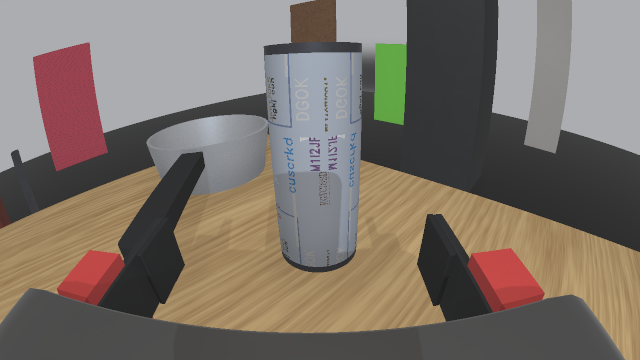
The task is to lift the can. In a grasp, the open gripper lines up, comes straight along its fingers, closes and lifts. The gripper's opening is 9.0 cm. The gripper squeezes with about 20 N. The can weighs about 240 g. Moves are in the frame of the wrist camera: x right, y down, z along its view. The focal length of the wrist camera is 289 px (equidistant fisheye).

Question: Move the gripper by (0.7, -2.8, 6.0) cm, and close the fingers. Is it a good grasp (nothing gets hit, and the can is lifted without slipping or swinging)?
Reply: No

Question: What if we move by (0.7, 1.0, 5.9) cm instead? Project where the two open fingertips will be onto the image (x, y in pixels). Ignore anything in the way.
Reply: (238, 239) and (397, 236)

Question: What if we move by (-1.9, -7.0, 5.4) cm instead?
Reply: (195, 100) and (352, 91)

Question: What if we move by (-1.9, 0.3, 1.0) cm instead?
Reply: (150, 241) and (364, 245)
